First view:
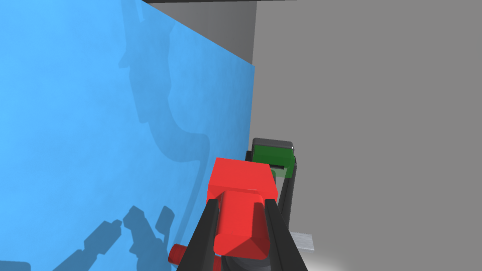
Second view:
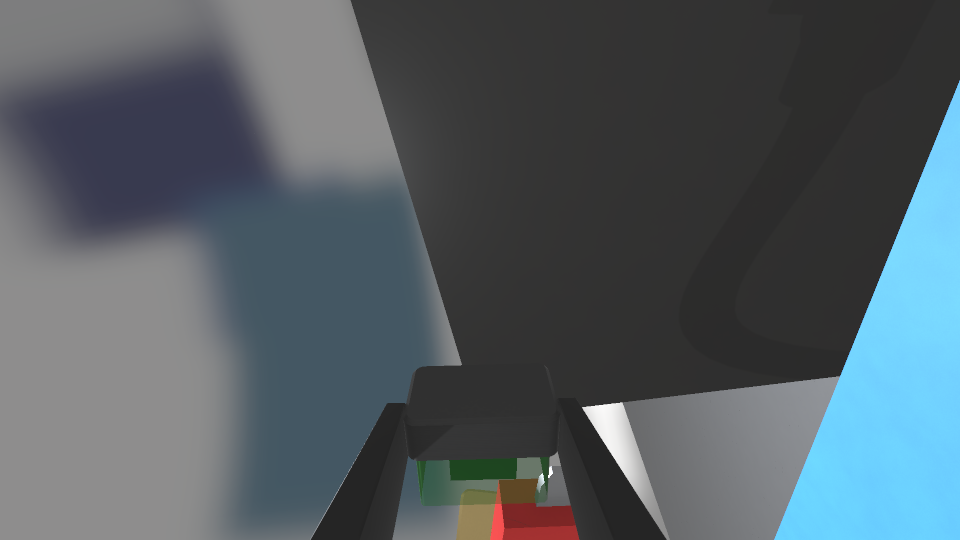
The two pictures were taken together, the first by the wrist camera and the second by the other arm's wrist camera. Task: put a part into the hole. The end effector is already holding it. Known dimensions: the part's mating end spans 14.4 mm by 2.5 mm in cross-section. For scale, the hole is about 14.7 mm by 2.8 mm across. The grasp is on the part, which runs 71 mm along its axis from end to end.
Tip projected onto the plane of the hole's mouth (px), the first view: [241, 161]
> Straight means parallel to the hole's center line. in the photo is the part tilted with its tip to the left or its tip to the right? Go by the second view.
right
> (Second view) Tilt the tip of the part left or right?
Left
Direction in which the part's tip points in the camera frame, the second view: [0.06, -0.86, -0.51]
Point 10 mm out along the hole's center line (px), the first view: [273, 175]
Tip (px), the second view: [573, 469]
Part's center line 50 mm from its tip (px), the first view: [241, 207]
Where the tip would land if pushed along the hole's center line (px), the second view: [573, 467]
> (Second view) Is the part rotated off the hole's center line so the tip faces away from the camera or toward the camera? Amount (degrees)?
Toward, 7°
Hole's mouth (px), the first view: [272, 166]
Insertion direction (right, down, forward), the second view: [-0.02, -0.92, -0.39]
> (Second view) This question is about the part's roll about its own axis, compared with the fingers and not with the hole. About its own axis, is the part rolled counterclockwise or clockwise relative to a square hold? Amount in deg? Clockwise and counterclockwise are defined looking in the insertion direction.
Clockwise, 9°
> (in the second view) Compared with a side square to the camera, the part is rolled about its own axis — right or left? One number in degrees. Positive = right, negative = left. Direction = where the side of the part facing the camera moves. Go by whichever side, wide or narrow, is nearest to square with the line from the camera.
29
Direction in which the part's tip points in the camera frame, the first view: [0.00, -0.27, 0.96]
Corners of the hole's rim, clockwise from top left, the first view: [261, 163], [284, 165], [283, 169], [261, 166]
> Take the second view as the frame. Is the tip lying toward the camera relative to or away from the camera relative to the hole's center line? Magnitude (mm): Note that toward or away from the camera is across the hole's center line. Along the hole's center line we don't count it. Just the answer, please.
Away, 4.3 mm
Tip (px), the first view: [241, 161]
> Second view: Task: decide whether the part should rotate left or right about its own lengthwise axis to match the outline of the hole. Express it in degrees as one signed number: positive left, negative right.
3
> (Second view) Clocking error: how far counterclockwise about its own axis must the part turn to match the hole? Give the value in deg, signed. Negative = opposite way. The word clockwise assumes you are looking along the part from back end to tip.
3
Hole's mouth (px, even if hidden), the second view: [483, 474]
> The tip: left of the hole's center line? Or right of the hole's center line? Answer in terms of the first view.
Left
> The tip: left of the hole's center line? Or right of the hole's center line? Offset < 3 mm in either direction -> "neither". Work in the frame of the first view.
Left
